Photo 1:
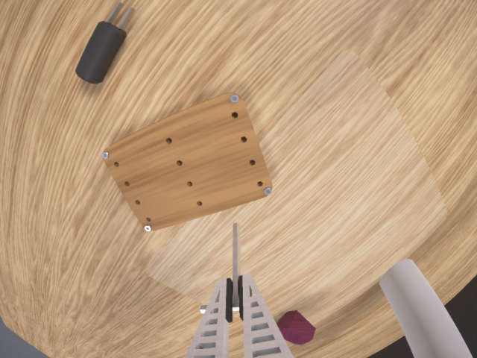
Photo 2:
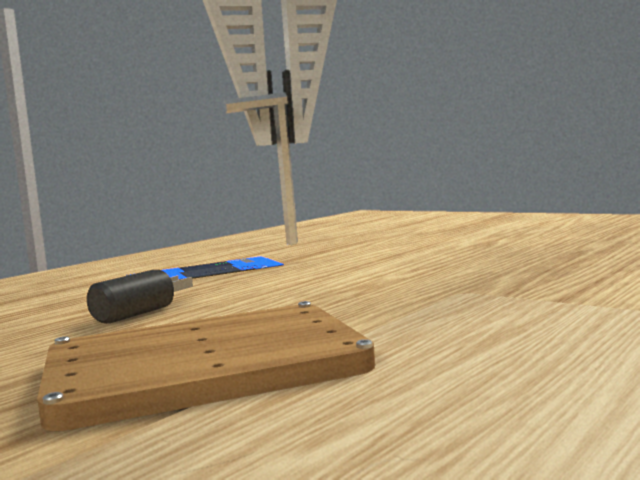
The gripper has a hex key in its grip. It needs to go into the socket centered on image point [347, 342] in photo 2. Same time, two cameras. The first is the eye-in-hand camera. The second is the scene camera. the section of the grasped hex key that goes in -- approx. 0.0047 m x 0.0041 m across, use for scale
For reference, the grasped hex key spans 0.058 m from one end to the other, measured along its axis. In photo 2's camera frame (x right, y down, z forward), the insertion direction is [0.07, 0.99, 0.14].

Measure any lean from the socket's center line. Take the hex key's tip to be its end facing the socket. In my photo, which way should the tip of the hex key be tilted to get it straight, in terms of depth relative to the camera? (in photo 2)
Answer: Toward the camera

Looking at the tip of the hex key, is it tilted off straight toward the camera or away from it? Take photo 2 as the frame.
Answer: Away

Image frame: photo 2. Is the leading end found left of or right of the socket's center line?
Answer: left

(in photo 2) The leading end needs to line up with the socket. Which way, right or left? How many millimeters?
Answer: 19.3 mm right

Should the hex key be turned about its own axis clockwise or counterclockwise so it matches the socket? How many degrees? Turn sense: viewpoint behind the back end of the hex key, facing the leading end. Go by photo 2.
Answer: Hard to tell from this view: probably between 21 degrees clockwise and 17 degrees counterclockwise. I'd look again from closer, or from another side.

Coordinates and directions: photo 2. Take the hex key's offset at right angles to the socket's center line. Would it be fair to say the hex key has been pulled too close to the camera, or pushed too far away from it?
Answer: pulled

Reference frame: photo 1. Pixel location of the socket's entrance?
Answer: [259, 184]

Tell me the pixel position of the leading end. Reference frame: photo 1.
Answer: [236, 224]

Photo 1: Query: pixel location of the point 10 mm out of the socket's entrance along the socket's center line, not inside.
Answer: [261, 189]

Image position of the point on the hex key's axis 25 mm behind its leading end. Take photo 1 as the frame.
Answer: [236, 257]

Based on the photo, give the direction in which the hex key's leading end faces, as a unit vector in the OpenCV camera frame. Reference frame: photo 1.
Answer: [-0.01, -0.63, 0.78]

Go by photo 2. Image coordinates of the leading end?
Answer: [292, 243]

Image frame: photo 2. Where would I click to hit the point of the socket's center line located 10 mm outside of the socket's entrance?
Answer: [346, 319]

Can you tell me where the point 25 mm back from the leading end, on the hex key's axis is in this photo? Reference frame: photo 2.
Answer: [286, 181]

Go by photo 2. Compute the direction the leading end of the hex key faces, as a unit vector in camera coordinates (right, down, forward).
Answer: [0.07, 0.92, 0.38]

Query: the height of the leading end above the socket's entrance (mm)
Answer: 43.6

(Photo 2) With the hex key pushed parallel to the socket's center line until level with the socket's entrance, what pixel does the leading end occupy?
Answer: [300, 351]

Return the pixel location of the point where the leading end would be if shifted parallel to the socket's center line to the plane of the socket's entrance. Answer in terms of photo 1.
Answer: [236, 192]
